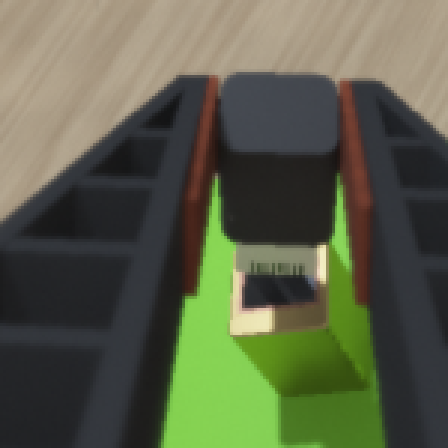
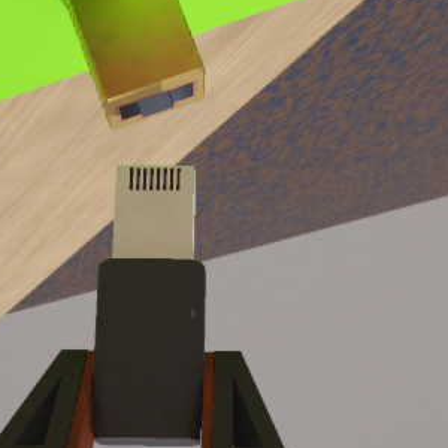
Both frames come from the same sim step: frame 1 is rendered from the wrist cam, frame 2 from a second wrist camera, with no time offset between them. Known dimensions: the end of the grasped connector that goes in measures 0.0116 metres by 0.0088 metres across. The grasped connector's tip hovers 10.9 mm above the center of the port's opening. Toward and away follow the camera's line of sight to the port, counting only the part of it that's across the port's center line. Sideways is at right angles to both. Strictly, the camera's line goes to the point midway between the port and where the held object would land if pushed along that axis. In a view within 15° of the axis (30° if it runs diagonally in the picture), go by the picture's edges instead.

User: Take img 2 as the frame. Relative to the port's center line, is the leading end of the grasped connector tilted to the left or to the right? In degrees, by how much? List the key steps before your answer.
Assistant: Leading end at (156, 171)
30 mm back along its center line: (150, 370)
If it were straight, that would be at (225, 359)
The difference has a component of 73.7 px to the left
At about 6.95 px/mm, that's 73.7 / 6.95 = 10.6 mm
Its back end leans asin(10.6 / 30) = 21° that way, so its leading end points to the right
Answer: right, 21°

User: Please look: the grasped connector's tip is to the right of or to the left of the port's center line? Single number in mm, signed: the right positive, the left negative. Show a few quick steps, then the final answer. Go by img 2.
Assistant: Leading end at (156, 171), port at (156, 101)
Gap along the axis ≈ 10.9 mm
Pushed straight in, it lands at (132, 107)
Its miss has a component of 24.7 px to the left
Scale that way ≈ 6.48 px/mm
Offset = 24.7 / 6.48 = 3.8 mm
Answer: -3.8

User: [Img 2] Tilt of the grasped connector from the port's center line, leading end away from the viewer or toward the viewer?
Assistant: away
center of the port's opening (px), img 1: (278, 284)
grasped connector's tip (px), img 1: (276, 253)
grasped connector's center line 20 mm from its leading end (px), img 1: (277, 189)
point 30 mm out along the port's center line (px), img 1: (202, 180)
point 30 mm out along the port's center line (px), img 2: (224, 281)
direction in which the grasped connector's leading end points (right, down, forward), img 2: [0.01, -0.94, 0.33]
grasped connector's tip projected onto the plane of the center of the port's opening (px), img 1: (302, 289)

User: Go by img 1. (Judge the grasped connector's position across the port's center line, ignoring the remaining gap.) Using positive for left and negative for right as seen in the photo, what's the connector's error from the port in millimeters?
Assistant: -2.6 mm

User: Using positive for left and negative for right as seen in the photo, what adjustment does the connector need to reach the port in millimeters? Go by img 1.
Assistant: +2.6 mm
